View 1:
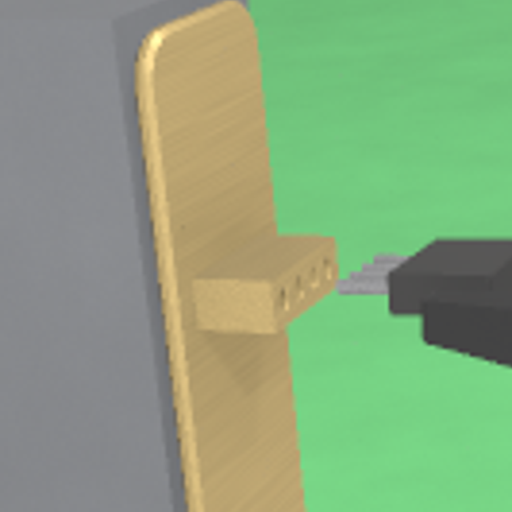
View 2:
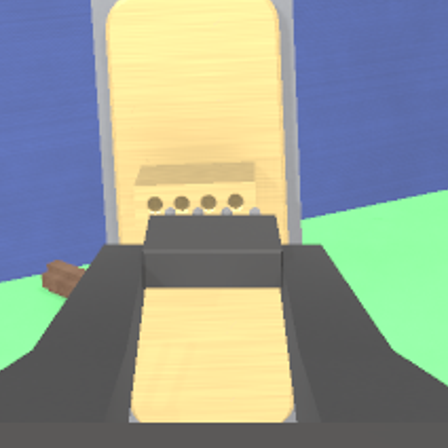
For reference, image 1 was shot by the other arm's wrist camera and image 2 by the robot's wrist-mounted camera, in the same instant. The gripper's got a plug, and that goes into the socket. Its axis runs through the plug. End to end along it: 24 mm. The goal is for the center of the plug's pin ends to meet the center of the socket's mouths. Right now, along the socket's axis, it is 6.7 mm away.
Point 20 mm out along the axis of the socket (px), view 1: [434, 289]
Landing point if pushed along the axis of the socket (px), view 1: [315, 271]
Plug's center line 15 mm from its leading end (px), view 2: [212, 246]
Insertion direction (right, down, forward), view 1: [-0.94, -0.06, 0.35]
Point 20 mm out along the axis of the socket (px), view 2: [188, 247]
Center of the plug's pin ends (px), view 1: [357, 273]
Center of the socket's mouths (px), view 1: [306, 283]
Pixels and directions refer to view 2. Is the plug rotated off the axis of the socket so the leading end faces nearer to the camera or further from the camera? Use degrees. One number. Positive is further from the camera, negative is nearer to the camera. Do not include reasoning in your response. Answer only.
0
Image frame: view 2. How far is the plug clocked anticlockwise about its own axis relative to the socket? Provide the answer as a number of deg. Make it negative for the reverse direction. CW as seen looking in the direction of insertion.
-3
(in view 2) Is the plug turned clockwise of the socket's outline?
Yes.
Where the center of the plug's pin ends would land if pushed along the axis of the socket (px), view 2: [213, 199]
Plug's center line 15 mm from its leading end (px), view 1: [455, 276]
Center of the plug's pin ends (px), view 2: [212, 212]
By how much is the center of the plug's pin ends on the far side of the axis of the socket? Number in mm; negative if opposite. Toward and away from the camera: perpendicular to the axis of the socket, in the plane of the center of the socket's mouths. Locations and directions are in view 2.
-1.3
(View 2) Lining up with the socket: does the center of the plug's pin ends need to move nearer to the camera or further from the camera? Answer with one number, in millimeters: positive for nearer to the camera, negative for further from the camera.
-1.3
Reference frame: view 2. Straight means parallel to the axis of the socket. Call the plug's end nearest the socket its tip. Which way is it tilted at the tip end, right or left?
left
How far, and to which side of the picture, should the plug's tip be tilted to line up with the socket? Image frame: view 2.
2° to the right
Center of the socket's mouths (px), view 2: [195, 203]
